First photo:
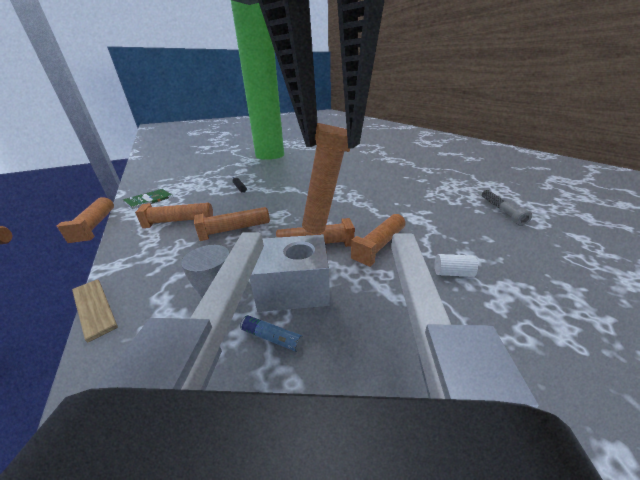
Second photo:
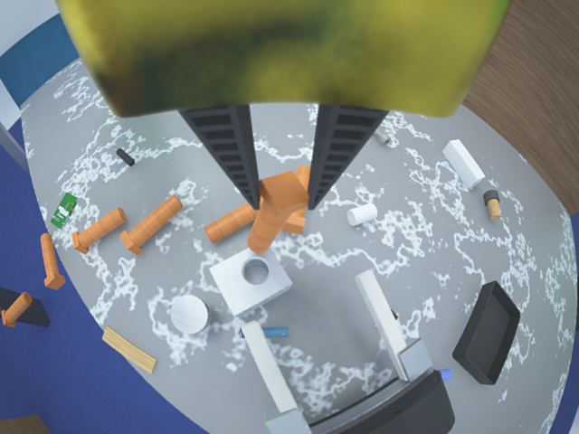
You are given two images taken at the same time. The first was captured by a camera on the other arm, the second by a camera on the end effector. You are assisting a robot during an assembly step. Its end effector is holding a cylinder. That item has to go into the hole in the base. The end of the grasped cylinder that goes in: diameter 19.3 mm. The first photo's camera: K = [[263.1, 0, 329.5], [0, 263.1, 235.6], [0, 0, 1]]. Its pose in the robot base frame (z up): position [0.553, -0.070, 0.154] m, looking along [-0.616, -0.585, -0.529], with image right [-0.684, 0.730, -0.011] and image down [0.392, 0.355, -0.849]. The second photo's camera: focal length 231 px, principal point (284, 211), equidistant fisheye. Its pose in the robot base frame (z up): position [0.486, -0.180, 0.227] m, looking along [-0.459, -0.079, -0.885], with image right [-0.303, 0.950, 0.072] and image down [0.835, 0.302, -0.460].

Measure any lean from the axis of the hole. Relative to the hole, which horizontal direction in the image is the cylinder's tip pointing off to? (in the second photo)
Left

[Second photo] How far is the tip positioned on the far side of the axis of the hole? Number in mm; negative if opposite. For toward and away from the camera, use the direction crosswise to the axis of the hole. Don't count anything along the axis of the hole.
20.6

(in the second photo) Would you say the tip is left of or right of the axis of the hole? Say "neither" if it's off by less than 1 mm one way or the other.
Right

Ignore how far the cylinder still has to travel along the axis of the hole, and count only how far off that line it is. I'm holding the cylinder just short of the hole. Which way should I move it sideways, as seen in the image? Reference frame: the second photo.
Left.
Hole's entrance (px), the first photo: (299, 250)
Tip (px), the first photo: (313, 228)
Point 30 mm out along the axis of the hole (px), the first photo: (296, 215)
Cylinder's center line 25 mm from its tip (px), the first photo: (319, 201)
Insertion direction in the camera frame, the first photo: [0.01, 0.85, 0.53]
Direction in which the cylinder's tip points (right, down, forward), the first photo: [-0.21, 0.81, 0.55]
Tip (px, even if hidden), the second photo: (258, 243)
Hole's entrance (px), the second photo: (255, 270)
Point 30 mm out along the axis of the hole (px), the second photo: (254, 261)
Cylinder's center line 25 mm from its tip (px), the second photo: (264, 230)
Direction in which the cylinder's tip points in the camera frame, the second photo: [-0.29, 0.49, 0.82]
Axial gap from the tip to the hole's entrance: 8.7 mm
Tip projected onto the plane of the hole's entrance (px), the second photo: (258, 246)
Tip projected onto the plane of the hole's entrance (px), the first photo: (313, 237)

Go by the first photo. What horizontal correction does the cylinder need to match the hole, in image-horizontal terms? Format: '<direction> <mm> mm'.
left 12.4 mm

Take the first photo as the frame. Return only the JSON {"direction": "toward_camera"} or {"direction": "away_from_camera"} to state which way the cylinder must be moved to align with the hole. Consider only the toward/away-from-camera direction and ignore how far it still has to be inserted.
{"direction": "toward_camera"}
